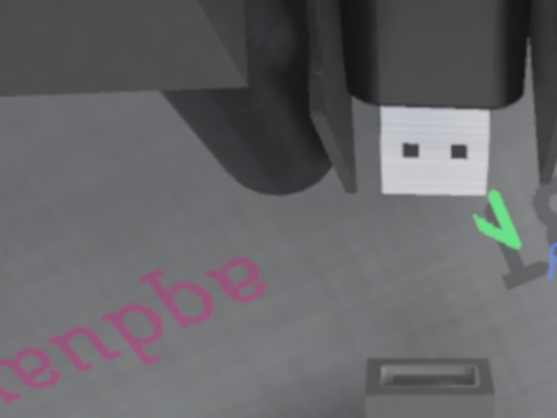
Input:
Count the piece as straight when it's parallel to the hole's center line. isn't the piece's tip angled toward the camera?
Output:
no
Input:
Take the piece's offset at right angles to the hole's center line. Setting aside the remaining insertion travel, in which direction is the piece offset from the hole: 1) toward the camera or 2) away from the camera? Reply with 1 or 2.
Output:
1
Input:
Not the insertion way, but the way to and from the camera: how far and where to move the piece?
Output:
1.1 mm farther from the camera
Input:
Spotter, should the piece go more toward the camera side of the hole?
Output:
No
